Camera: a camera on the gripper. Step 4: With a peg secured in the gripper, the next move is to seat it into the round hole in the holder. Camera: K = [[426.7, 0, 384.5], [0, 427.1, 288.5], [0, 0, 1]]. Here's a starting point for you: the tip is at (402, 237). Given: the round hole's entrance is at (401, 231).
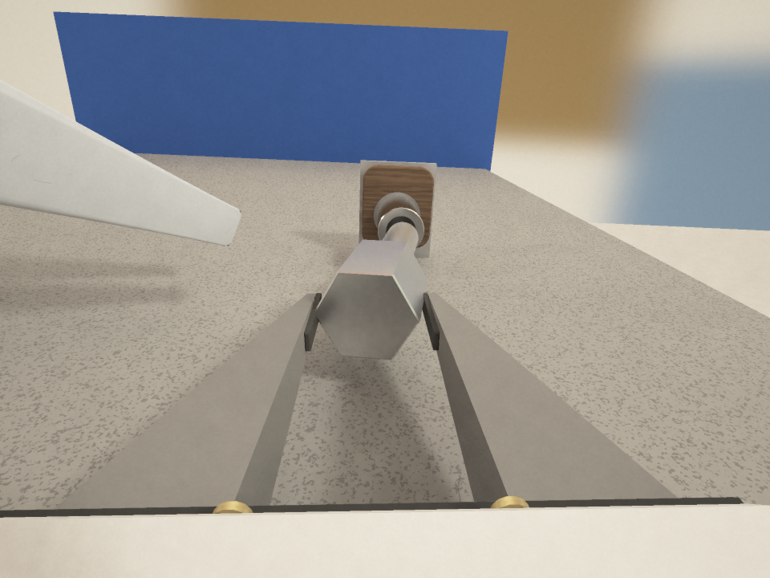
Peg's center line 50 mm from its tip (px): (388, 267)
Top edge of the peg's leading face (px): (402, 223)
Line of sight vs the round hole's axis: 14°
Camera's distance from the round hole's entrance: 23.6 cm
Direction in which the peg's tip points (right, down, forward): [0.15, -0.36, 0.92]
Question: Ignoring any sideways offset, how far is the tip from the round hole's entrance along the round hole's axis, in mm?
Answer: Unclear from nearly end-on: about 0 to 16 mm. A side view would settle it.
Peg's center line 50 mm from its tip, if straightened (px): (411, 268)
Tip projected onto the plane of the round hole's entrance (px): (401, 231)
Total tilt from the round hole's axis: 10°
